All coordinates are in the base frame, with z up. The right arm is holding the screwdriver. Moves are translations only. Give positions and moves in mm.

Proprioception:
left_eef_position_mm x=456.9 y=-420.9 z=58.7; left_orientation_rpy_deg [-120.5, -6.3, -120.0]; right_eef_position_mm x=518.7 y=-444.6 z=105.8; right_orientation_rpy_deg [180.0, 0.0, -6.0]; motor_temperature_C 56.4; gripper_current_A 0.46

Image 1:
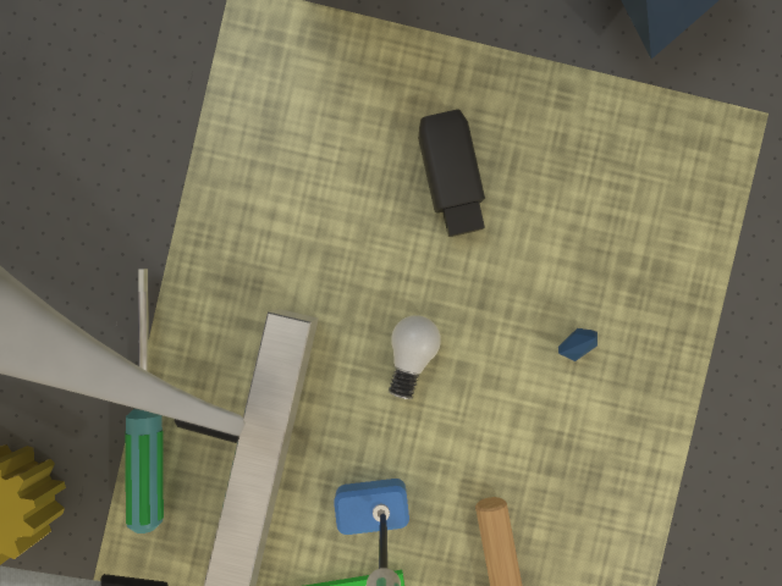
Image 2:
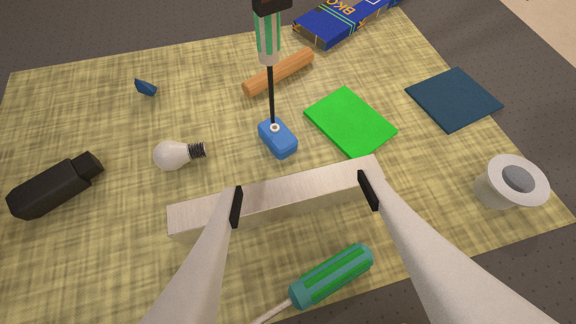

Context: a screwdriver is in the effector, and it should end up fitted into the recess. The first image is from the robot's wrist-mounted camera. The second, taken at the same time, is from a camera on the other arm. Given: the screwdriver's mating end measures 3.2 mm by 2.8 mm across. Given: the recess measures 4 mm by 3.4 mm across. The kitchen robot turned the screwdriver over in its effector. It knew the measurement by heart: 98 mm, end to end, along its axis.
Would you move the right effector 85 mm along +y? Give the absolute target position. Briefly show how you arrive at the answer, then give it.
Now at x=518.7 y=-444.6 z=105.8
Move by x=0.0 y=85.0 z=0.0
x: 518.7 + 0.0 = 518.7
y: -444.6 + 85.0 = -359.6
z: 105.8 + 0.0 = 105.8
Answer: x=518.7 y=-359.6 z=105.8
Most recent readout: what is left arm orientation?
[-120.5, -6.3, -120.0]
